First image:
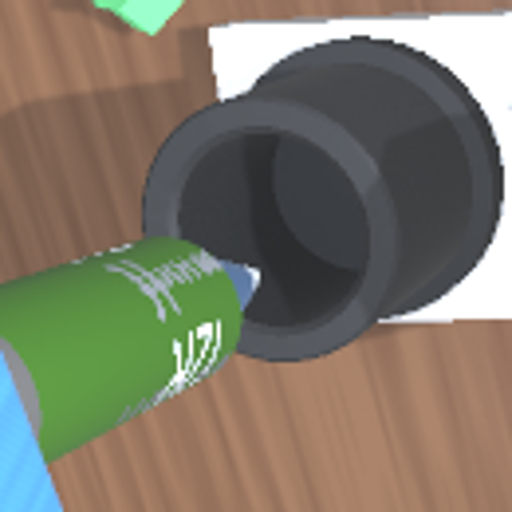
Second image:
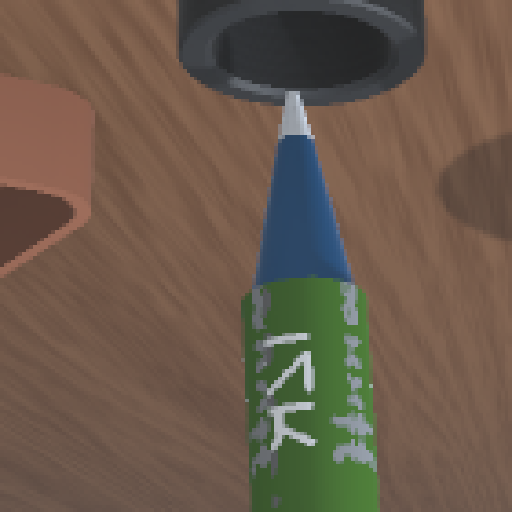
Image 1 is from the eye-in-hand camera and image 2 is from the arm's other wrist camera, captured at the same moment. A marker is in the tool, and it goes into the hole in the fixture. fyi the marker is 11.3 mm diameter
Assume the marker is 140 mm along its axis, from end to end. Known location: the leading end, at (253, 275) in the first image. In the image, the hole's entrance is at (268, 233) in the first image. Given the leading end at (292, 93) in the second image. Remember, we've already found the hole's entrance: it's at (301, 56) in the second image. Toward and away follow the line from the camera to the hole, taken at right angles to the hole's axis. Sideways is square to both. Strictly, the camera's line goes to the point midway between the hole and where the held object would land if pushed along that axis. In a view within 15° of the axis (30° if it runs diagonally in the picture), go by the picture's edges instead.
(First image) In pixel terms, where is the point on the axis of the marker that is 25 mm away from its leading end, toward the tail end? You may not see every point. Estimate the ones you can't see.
(161, 314)
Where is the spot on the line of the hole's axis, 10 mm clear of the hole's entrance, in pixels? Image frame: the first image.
(231, 253)
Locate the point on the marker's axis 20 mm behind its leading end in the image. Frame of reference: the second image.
(302, 269)
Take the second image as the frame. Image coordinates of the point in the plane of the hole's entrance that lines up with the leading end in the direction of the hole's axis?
(292, 71)
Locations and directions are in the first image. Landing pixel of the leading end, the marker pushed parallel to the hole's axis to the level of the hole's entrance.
(263, 269)
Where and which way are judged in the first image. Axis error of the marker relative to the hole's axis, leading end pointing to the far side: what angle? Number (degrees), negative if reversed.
+4
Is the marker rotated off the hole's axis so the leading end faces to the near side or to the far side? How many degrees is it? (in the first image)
4° to the far side
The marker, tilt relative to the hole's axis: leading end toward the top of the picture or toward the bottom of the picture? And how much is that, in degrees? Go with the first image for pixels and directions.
2° down
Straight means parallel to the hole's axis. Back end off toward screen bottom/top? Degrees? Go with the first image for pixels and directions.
Toward screen top, 2°
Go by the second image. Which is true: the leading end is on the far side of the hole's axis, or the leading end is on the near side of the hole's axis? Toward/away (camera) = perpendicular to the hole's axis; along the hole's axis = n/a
Far side
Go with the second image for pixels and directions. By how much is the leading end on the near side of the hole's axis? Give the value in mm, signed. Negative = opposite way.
-3.2
